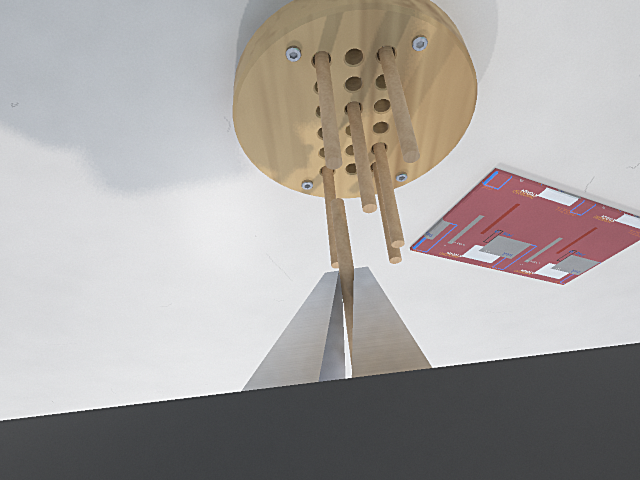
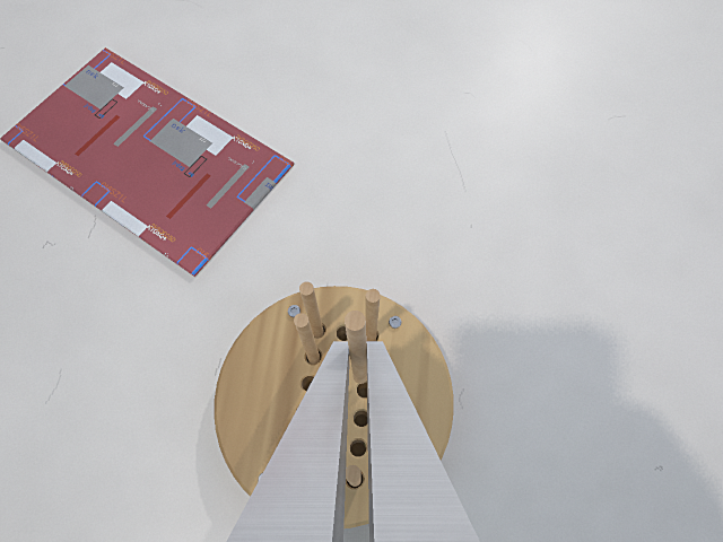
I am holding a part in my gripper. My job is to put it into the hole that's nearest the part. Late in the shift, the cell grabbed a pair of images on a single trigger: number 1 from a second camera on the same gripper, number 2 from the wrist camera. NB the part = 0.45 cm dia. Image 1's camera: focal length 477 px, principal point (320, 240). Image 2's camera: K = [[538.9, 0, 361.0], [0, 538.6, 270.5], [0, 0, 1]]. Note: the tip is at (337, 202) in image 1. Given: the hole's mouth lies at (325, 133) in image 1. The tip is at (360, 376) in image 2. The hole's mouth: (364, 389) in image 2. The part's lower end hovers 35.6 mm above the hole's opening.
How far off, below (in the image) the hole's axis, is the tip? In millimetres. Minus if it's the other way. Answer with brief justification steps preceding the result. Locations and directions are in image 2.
Tip at (360, 376), hole at (364, 389)
Gap along the axis ≈ 35.6 mm
Pushed straight in, it lands at (360, 396)
Its miss has a component of 6.5 px down in the image
Scale that way ≈ 2.73 px/mm
Offset = 6.5 / 2.73 = 2.4 mm
Final answer: 2.4

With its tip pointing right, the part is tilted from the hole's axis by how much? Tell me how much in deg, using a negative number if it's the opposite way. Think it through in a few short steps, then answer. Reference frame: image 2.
Tip at (360, 376)
50 mm back along its center line: (355, 329)
If it were straight, that would be at (360, 329)
The difference has a component of 4.1 px left
At about 4.49 px/mm, that's 4.1 / 4.49 = 0.9 mm
Its rear end leans asin(0.9 / 50) = 1° that way, so its tip points right
Final answer: 1
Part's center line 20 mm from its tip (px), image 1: (344, 253)
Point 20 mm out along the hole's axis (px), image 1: (329, 172)
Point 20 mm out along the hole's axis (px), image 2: (364, 378)
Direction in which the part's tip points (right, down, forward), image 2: [0.02, 0.39, 0.92]
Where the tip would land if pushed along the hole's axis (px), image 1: (328, 127)
